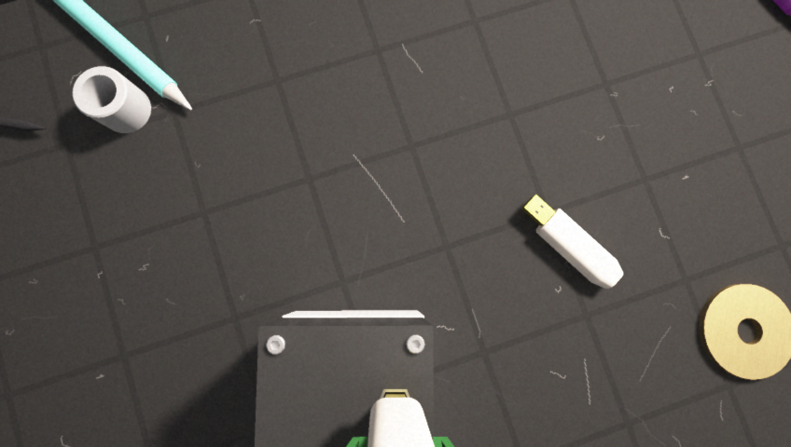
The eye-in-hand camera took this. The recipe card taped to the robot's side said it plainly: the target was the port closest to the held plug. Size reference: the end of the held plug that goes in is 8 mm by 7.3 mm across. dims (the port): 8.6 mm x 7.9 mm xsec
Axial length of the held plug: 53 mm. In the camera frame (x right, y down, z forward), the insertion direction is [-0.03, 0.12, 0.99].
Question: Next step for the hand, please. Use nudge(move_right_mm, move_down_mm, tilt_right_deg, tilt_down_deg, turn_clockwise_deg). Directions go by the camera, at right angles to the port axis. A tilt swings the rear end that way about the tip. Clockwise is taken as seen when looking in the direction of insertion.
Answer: nudge(0.0, 0.0, 0, 0, 0)
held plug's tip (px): (395, 406)
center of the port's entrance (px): (395, 405)
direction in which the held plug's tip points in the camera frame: [-0.03, 0.12, 0.99]
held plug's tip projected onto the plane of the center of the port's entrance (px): (395, 405)
